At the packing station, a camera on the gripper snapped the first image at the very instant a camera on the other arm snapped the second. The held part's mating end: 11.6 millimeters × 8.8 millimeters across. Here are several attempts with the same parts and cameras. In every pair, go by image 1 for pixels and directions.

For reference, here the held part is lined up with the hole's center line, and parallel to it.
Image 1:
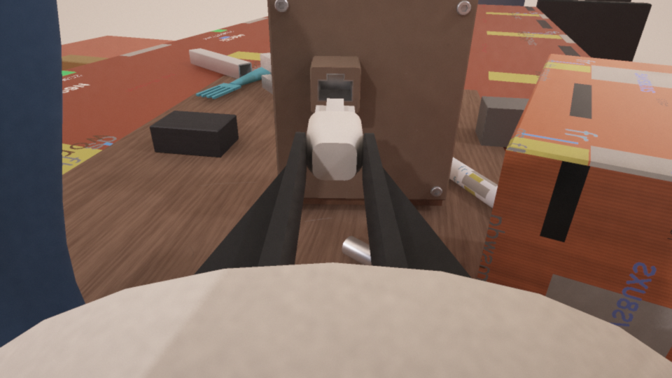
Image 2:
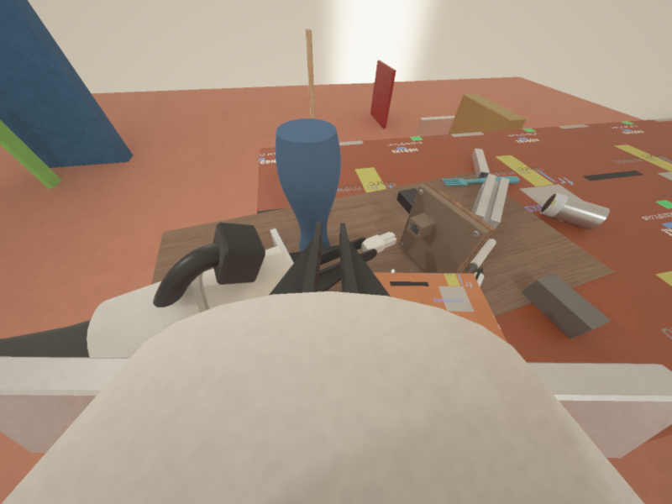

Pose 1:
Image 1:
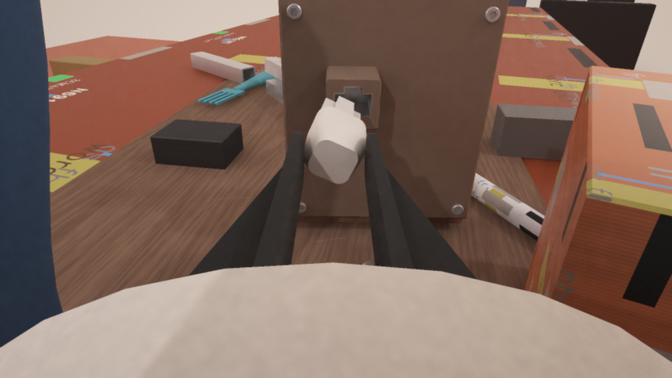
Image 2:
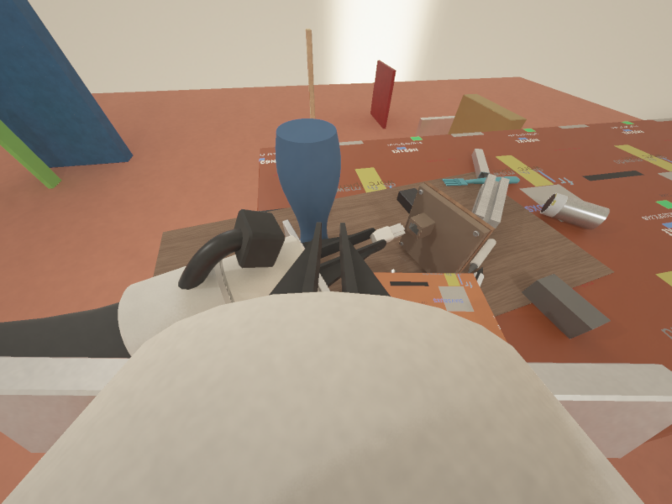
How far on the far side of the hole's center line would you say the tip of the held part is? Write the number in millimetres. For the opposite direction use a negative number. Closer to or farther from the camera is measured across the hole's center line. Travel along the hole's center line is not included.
-1.3

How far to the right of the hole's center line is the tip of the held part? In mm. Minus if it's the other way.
-4.7

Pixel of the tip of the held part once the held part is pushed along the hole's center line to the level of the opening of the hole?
(338, 102)

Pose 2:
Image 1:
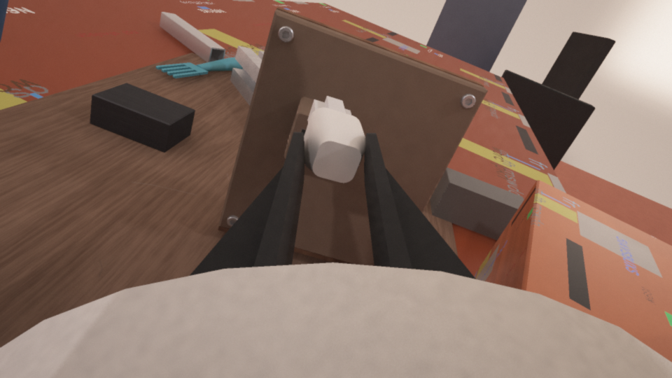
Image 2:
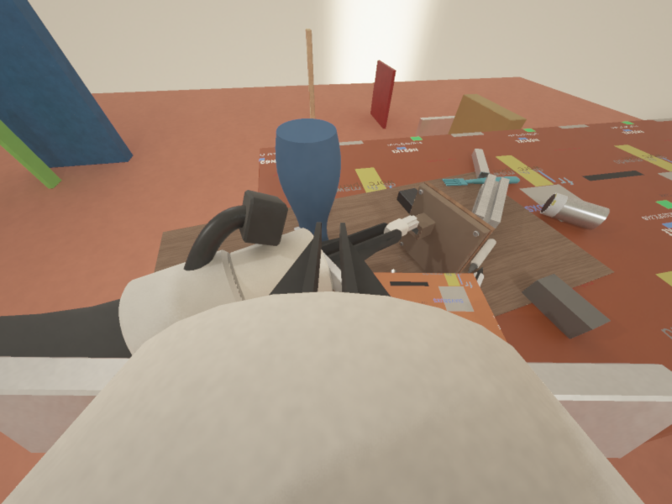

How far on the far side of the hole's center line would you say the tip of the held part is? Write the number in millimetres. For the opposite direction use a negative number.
-12.3

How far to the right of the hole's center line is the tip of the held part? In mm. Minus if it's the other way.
3.2

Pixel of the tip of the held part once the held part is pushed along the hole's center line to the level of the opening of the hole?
(329, 109)

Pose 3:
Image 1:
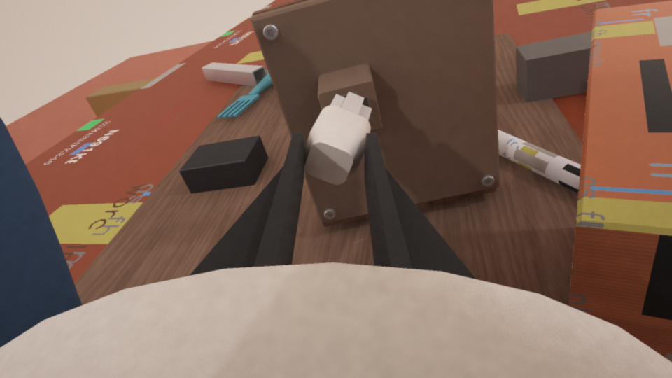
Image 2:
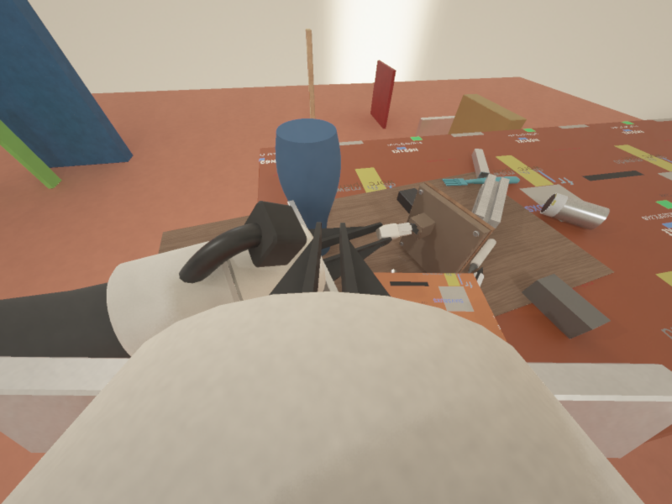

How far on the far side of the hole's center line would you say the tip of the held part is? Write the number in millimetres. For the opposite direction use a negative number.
-4.2

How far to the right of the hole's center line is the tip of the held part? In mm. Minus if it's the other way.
-0.1

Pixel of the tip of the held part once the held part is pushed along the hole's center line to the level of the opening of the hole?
(349, 99)

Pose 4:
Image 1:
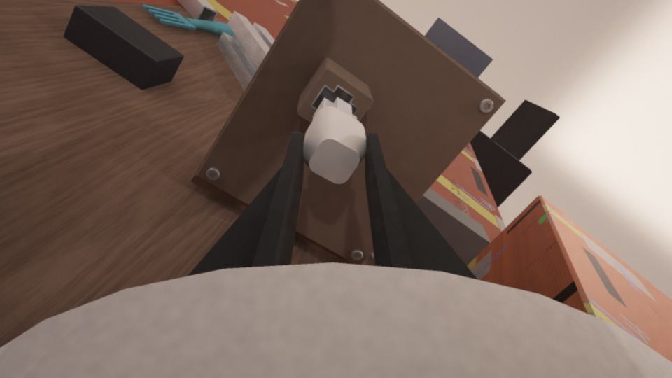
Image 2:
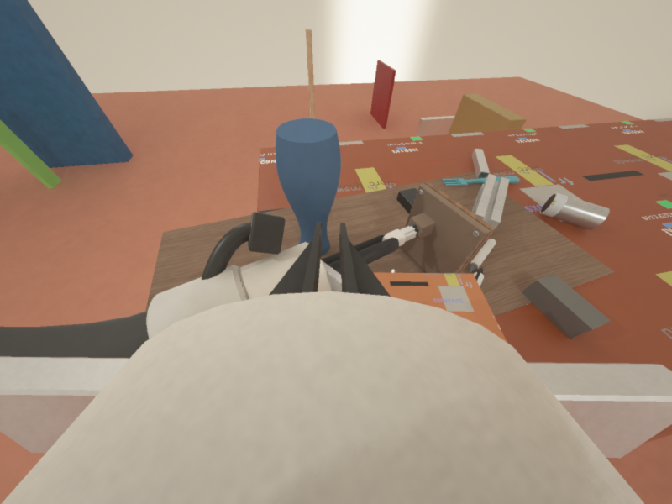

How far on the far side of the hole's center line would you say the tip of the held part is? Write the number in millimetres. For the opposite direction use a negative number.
2.0

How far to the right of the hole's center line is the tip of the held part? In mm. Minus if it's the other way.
-0.1

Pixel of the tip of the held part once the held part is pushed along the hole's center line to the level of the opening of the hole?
(334, 113)
